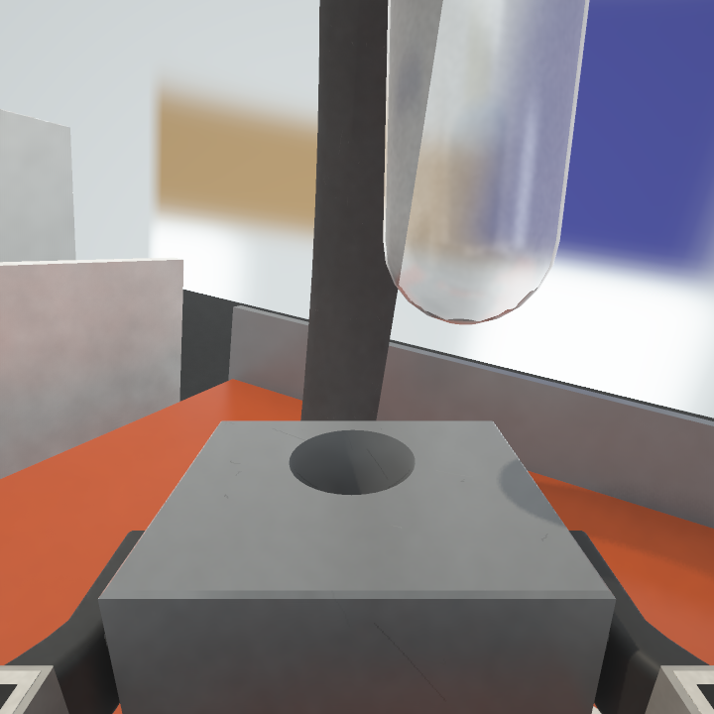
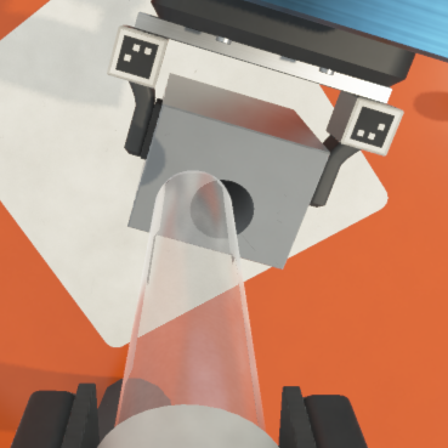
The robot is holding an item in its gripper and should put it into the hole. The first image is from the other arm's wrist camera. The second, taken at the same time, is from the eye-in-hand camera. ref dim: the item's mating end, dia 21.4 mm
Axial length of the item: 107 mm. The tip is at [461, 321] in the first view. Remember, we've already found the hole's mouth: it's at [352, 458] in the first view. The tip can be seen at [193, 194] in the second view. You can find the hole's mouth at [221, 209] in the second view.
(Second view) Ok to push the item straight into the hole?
Not yet. Shift the item 8.6 mm right and 18.0 mm away from the camera. Then push it straight in.
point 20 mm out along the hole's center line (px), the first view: [351, 351]
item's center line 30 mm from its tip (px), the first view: [479, 64]
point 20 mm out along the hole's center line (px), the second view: [225, 234]
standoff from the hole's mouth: 28.0 mm
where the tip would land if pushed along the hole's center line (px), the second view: [192, 163]
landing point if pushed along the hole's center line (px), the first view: [449, 503]
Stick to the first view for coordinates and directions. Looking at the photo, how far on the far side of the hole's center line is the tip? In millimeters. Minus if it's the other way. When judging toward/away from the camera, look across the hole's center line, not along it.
-11.8
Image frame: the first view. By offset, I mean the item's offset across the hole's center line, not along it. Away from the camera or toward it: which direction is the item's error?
Toward the camera.
